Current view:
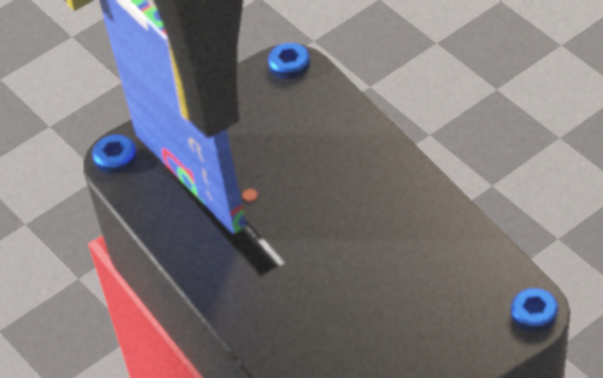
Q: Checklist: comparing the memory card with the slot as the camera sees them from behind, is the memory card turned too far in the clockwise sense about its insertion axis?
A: No
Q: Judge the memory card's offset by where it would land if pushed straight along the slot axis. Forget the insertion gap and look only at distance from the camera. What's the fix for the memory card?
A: Move it toward the camera.
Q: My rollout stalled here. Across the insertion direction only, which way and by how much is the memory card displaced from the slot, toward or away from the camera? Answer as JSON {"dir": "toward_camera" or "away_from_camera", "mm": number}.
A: {"dir": "away_from_camera", "mm": 6}
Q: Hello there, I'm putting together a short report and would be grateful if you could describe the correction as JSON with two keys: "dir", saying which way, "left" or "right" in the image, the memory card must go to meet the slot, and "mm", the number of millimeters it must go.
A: {"dir": "right", "mm": 3}
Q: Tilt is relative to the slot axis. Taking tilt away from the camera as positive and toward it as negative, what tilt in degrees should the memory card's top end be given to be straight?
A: +1.6°
